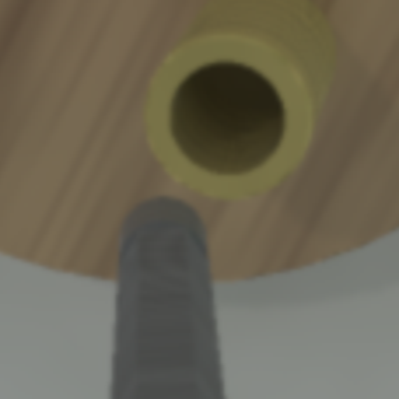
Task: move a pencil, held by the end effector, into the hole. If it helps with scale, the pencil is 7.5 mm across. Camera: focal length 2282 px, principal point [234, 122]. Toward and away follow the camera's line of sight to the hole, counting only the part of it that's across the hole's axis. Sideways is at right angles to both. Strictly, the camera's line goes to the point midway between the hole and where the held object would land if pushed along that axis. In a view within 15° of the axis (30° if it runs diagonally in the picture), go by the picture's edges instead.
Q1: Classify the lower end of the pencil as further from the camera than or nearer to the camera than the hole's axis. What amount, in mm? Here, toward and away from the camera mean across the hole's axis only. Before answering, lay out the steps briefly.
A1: Leading end at [163, 236], hole at [227, 118]
Gap along the axis ≈ 27.0 mm
Pushed straight in, it lands at [206, 155]
Its miss has a component of 42.2 px further from the camera
Scale that way ≈ 9.77 px/mm
Offset = 42.2 / 9.77 = 4.3 mm
So: further, 4.3 mm

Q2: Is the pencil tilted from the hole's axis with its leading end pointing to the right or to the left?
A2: left

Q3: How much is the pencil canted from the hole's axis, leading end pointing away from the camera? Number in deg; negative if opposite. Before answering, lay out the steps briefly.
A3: Leading end at [163, 236]
30 mm back along its center line: [165, 323]
If it were straight, that would be at [99, 355]
The difference has a component of 57.2 px nearer to the camera
At about 12.56 px/mm, that's 57.2 / 12.56 = 4.6 mm
Its back end leans asin(4.6 / 30) = 9° that way, so its leading end points further from the camera
So: 9
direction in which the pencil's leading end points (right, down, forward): [-0.04, -0.16, 0.99]
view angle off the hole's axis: 16°
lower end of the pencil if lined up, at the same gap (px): [186, 195]
